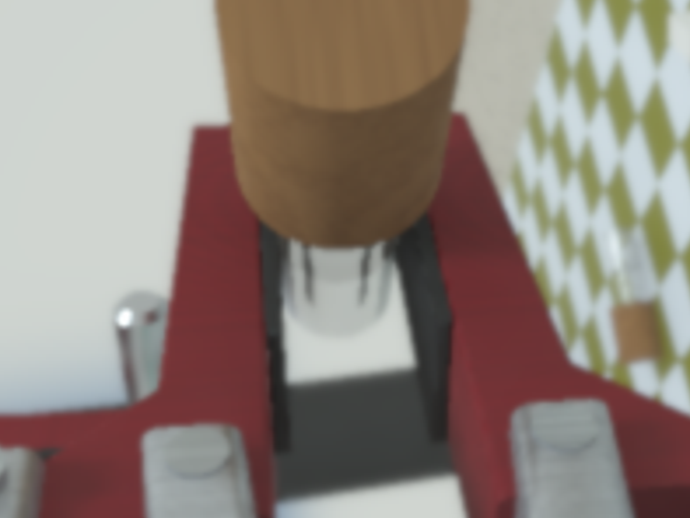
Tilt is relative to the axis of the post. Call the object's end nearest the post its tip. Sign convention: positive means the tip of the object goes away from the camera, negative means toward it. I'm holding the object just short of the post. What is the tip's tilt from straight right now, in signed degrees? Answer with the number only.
31

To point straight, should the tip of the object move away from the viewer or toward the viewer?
toward

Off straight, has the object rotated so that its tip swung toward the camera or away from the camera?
Away from the camera

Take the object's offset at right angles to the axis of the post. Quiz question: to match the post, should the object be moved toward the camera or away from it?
Away from it

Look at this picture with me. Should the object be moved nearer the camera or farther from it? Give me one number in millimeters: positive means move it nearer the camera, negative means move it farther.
-5.2 mm

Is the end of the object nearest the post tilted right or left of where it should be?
right

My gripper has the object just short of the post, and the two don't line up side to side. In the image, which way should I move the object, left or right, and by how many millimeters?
Left, 22.2 mm
